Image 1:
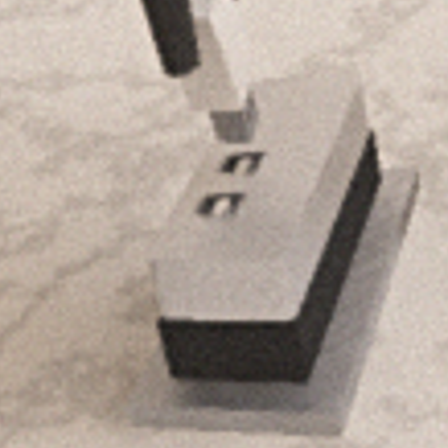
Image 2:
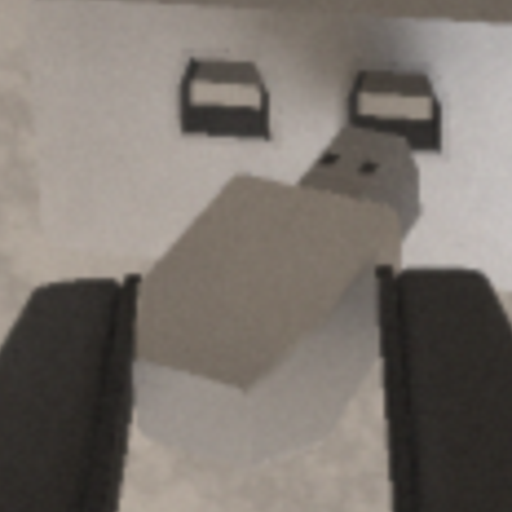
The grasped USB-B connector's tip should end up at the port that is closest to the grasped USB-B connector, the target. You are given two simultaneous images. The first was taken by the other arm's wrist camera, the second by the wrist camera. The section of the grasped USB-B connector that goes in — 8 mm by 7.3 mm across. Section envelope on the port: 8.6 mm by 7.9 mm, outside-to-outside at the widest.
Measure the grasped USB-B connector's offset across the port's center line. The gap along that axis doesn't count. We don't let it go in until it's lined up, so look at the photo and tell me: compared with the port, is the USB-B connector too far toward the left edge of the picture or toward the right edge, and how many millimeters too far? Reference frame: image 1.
Toward the right edge, 0.7 mm
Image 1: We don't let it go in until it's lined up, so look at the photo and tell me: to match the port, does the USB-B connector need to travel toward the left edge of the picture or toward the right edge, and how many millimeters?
Toward the left edge, 0.7 mm
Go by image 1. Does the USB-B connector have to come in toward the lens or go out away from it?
out
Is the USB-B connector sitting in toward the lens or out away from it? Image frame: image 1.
in
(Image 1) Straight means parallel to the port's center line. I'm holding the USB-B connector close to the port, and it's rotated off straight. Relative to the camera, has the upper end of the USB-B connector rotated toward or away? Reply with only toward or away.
toward
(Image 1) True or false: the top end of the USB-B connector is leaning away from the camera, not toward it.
False
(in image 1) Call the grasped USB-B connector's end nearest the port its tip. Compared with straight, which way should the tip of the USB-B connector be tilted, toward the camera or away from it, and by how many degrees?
Toward the camera, 15°
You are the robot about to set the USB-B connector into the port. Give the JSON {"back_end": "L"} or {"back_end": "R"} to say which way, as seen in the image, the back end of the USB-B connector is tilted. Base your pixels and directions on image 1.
{"back_end": "L"}
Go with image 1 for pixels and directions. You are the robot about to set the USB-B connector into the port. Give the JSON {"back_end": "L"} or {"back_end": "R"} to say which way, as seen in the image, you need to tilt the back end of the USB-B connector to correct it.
{"back_end": "R"}
